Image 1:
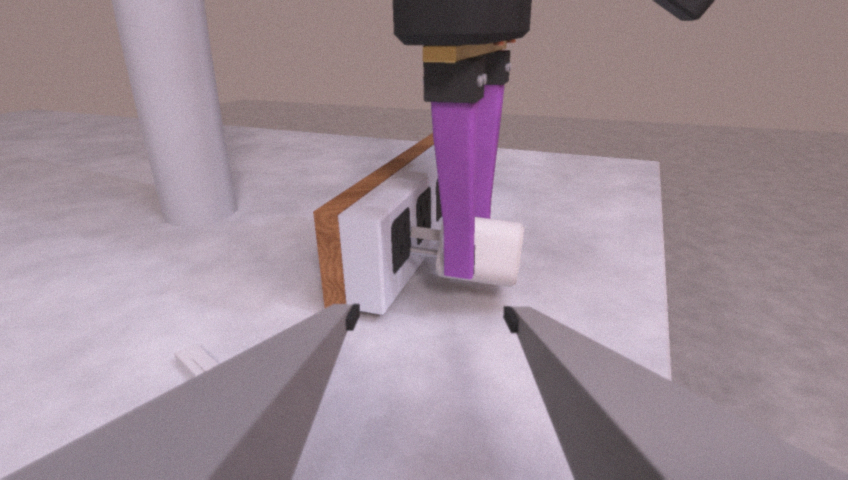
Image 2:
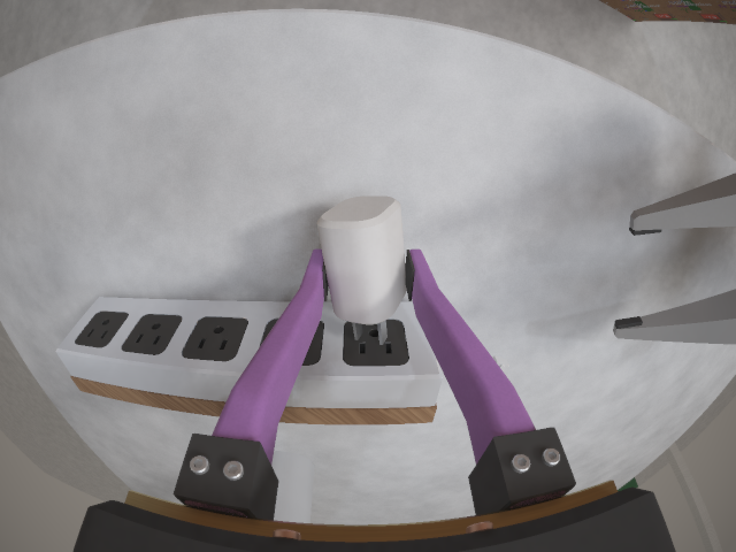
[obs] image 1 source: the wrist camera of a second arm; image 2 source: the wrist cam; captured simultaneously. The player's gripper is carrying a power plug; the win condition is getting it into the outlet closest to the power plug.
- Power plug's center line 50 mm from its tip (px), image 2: [363, 237]
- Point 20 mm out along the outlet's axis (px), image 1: [433, 244]
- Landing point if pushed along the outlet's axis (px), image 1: [401, 239]
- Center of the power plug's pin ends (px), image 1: [411, 240]
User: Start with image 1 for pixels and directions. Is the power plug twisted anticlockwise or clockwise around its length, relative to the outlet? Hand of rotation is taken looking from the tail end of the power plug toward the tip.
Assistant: Clockwise
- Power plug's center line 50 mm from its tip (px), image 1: [496, 252]
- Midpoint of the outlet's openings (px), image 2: [375, 340]
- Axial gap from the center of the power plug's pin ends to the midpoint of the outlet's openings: 6.2 mm
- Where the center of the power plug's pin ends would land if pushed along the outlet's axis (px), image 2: [374, 341]
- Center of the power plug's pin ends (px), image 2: [375, 332]
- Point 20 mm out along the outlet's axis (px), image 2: [376, 309]
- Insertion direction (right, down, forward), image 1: [-0.95, -0.12, 0.29]
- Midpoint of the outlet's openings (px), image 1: [401, 240]
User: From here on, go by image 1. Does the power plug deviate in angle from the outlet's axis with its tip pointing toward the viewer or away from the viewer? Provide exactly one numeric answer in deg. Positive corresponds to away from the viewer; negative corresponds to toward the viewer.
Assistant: -8
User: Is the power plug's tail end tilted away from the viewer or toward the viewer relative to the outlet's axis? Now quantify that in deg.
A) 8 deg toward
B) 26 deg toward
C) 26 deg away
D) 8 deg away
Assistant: D
